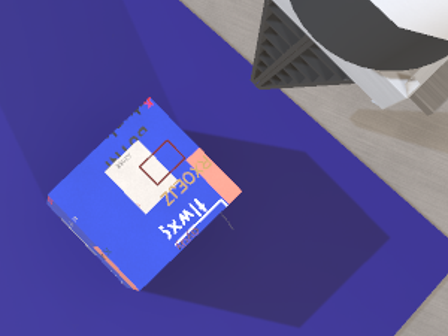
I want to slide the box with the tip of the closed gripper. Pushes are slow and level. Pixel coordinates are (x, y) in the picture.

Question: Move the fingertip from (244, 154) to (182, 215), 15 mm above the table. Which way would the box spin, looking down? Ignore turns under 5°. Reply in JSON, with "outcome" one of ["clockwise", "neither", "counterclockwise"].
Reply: {"outcome": "clockwise"}
